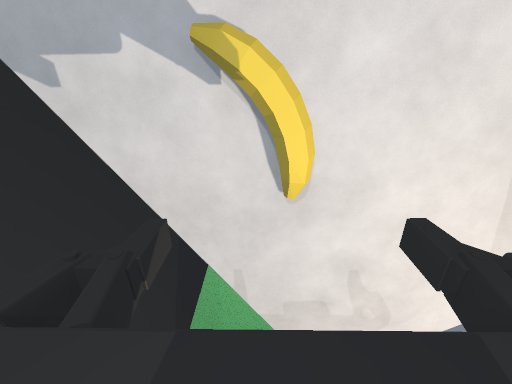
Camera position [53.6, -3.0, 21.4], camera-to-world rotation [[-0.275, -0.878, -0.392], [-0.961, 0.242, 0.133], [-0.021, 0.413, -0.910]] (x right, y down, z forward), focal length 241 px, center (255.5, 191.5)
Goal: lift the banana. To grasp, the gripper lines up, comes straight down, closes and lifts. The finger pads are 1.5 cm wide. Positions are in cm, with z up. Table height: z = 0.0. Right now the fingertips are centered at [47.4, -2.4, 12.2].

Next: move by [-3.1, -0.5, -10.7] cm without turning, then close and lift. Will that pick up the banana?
No

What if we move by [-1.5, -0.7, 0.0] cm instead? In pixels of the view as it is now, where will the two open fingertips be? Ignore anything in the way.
[196, 254] and [420, 255]

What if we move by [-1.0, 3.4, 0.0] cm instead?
[115, 264] and [329, 265]

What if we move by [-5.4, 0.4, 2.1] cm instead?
[194, 353] and [421, 356]

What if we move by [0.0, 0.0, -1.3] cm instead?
[178, 218] and [388, 218]

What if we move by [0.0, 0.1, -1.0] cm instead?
[175, 221] and [390, 221]

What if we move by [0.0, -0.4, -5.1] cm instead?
[202, 186] and [365, 185]

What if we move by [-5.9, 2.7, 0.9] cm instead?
[164, 343] and [362, 345]

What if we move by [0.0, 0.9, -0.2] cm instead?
[153, 234] and [380, 234]
